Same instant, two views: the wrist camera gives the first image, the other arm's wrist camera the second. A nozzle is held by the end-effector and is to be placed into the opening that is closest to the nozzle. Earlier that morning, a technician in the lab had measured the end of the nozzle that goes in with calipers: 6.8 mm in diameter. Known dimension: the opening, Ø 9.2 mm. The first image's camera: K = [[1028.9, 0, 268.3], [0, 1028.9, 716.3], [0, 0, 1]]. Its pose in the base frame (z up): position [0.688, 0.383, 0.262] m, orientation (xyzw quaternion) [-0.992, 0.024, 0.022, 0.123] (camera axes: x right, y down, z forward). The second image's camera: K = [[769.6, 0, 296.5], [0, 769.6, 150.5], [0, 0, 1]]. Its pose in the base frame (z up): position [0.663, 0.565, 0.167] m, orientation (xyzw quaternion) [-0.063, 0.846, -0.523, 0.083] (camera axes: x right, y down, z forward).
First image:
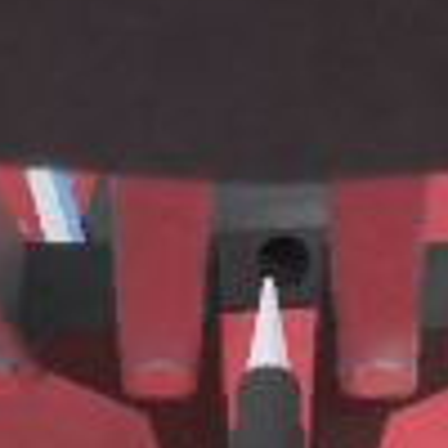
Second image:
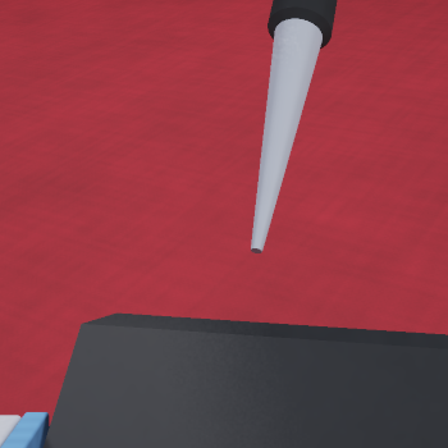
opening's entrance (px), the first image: [283, 262]
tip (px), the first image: [268, 282]
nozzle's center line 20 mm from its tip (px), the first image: [268, 342]
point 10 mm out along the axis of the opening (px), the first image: [285, 289]
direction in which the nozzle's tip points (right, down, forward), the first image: [0.00, -0.73, 0.68]
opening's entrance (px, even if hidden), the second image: [221, 339]
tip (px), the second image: [256, 250]
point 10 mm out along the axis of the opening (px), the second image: [237, 259]
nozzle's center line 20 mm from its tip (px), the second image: [283, 115]
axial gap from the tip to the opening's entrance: 10.4 mm
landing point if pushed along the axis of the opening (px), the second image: [240, 335]
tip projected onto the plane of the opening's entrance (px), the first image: [267, 254]

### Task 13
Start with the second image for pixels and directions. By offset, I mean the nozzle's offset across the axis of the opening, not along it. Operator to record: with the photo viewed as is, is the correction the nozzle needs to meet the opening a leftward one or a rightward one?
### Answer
Leftward

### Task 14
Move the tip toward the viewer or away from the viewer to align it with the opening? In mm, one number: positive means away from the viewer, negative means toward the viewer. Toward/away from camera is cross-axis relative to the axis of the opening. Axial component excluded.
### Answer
2.2

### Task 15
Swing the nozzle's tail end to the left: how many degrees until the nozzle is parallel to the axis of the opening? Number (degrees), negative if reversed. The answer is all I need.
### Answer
1

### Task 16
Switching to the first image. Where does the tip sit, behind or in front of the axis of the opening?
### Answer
in front

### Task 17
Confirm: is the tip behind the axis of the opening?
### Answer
no

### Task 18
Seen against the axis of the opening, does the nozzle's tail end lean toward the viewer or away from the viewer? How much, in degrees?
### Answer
0 degrees
